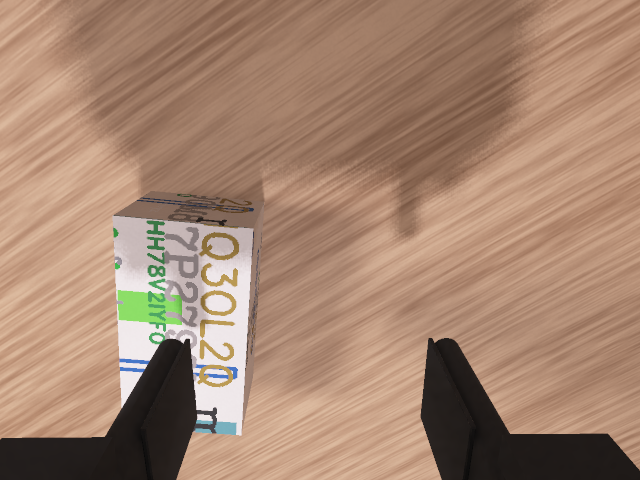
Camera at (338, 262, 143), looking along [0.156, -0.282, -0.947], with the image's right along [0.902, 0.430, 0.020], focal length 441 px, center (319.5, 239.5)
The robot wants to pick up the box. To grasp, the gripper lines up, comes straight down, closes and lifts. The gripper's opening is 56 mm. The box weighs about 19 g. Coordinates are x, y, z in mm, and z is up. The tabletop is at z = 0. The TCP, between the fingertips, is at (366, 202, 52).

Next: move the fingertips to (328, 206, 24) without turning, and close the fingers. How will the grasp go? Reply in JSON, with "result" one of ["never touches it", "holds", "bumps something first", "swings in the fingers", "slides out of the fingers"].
{"result": "holds"}

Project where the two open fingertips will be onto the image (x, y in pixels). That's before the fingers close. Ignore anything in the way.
(99, 260) and (295, 260)

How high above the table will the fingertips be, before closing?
24 mm
